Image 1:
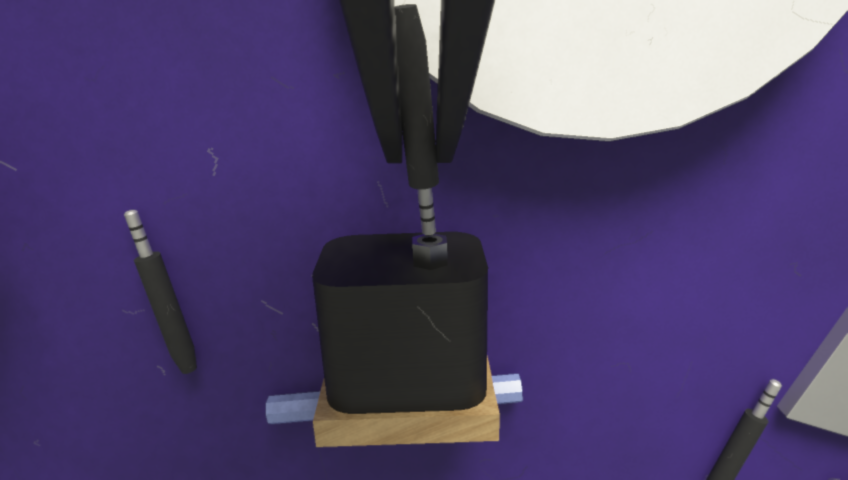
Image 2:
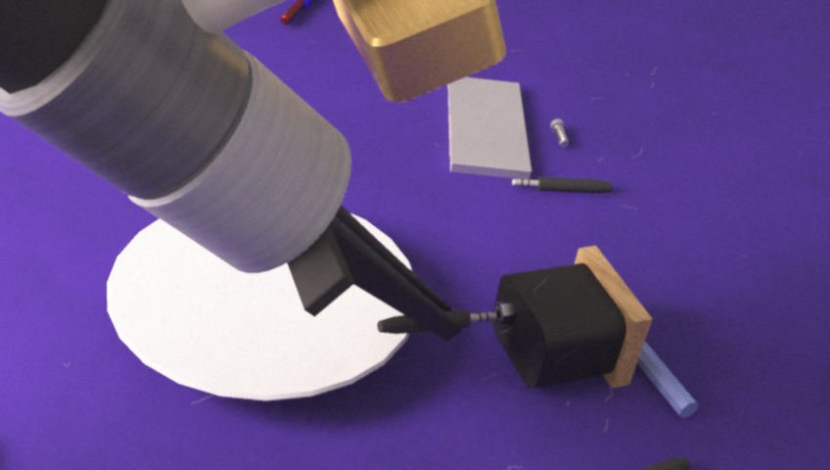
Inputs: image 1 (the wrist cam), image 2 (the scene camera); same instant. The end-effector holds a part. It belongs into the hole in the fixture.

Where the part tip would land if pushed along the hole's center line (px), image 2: (498, 315)
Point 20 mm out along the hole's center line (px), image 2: (453, 321)
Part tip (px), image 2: (495, 316)
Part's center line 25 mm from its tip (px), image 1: (419, 138)
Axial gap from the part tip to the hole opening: 1 mm

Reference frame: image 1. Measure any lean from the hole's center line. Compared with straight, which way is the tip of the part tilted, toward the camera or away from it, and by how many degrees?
Away from the camera, 9°
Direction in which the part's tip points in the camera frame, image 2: [0.87, -0.04, 0.48]
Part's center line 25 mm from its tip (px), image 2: (442, 320)

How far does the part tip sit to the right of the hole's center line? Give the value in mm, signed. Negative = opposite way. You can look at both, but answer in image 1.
0
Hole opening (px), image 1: (429, 239)

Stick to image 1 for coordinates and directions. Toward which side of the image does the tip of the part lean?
Right
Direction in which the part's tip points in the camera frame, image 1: [0.10, 0.85, 0.52]
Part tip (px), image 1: (429, 233)
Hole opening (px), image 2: (498, 313)
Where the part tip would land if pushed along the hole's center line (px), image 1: (429, 238)
